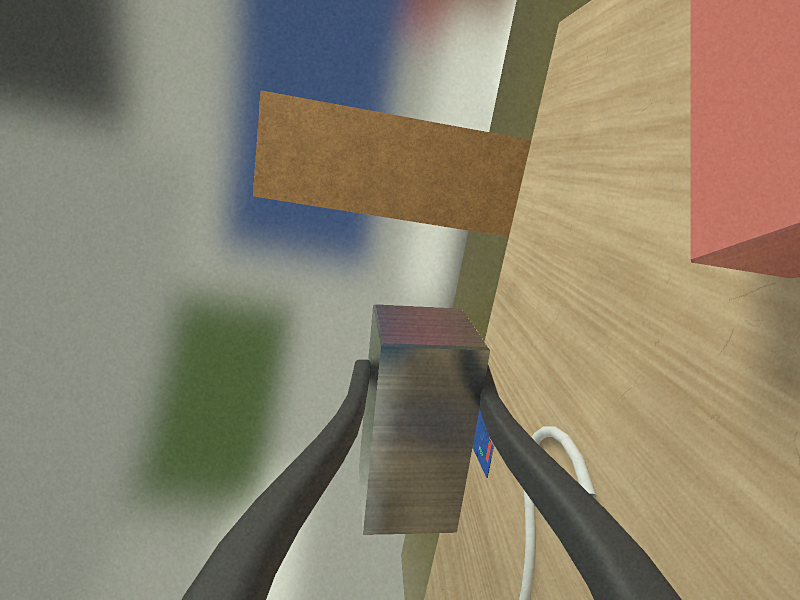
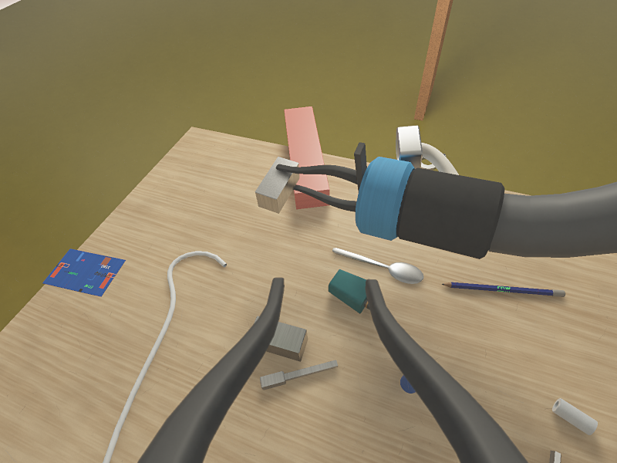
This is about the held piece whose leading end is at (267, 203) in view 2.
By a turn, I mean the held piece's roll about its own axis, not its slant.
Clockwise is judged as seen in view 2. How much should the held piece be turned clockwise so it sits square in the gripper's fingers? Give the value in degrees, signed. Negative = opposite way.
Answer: -8

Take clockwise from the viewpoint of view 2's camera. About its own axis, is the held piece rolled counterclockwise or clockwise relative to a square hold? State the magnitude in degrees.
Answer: clockwise, 8°
